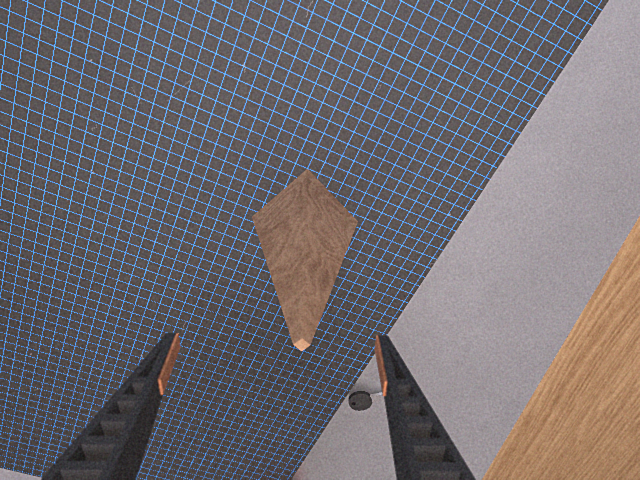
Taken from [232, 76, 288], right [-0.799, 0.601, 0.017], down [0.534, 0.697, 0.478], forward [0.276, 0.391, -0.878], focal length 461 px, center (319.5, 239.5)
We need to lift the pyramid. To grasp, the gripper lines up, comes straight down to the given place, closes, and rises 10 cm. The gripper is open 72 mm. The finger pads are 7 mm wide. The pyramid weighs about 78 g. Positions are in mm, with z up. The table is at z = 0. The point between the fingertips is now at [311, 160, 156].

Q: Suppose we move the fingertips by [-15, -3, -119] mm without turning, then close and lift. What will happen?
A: The fingers miss it, and close on air.

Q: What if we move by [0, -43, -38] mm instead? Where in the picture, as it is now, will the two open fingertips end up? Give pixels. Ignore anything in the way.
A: [126, 212] and [305, 215]

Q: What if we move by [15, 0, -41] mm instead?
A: [179, 294] and [337, 296]
